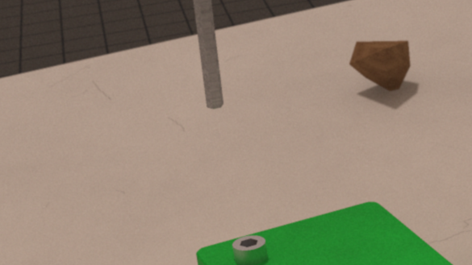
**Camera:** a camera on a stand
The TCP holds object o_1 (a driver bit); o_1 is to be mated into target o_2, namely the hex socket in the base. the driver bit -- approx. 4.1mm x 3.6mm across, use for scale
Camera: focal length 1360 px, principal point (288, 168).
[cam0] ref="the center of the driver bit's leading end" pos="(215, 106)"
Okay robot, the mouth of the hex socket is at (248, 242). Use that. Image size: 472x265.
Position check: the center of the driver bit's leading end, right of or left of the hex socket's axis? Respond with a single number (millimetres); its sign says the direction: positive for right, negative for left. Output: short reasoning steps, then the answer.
Tip at (215, 106), hex socket at (248, 242)
Gap along the axis ≈ 36.7 mm
Pushed straight in, it lands at (236, 246)
Its miss has a component of 12.9 px left
Scale that way ≈ 4.1 px/mm
Offset = 12.9 / 4.1 = 3.1 mm
=> -3.1

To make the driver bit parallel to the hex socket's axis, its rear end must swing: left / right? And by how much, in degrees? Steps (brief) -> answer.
Tip at (215, 106)
20 mm back along its center line: (205, 25)
If it were straight, that would be at (203, 24)
The difference has a component of 2.2 px right
At about 4.4 px/mm, that's 2.2 / 4.4 = 0.5 mm
Its rear end leans asin(0.5 / 20) = 1° that way, so its tip points left
=> Left, 1°

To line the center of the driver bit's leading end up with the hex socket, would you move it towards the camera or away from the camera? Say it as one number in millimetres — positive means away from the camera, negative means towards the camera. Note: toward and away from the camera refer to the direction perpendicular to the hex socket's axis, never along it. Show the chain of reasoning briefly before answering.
Tip at (215, 106), hex socket at (248, 242)
Gap along the axis ≈ 36.7 mm
Pushed straight in, it lands at (236, 246)
Its miss has a component of 1.7 px towards the camera
Scale that way ≈ 1.78 px/mm
Offset = 1.7 / 1.78 = 1.0 mm
=> 1.0

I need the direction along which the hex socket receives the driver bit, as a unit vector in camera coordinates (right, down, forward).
[0.12, 0.91, 0.39]

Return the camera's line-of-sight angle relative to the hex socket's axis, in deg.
64°

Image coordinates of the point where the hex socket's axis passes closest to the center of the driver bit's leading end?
(228, 103)

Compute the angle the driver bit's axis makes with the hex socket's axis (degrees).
2°
